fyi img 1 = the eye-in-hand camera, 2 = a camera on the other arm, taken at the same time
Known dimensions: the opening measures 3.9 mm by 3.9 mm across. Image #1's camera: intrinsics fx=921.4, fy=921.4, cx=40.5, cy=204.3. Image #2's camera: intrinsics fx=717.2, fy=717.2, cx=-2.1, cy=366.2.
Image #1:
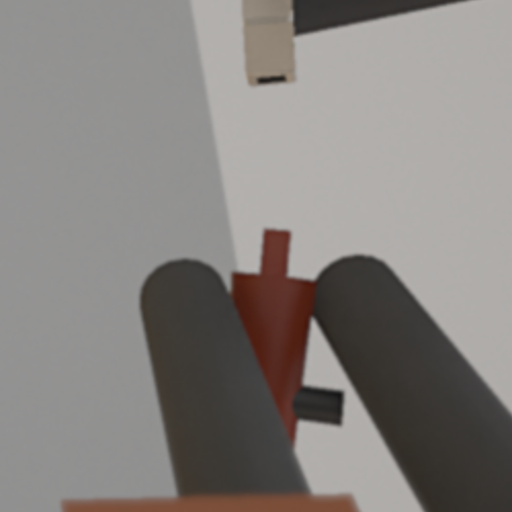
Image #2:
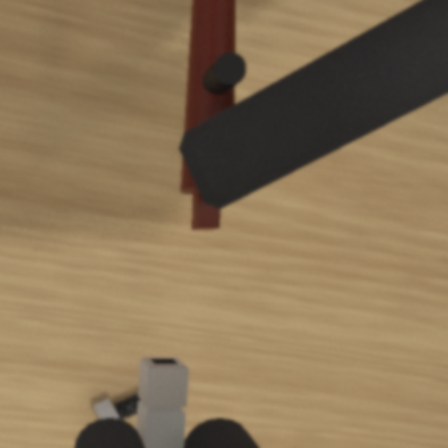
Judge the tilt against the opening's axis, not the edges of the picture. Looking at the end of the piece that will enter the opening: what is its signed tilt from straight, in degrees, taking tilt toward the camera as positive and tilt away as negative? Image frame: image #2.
8°
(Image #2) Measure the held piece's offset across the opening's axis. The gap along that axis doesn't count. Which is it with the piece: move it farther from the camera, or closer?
Move it closer to the camera, 1.6 mm.
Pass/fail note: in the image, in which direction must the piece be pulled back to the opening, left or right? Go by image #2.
Left
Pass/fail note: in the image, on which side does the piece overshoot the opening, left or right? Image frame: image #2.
Right
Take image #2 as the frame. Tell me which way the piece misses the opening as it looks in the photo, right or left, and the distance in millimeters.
Right, 5.3 millimeters
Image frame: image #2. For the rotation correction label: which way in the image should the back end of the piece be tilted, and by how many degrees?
Right, 2°
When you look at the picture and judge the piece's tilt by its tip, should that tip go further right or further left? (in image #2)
The tip should go further left.
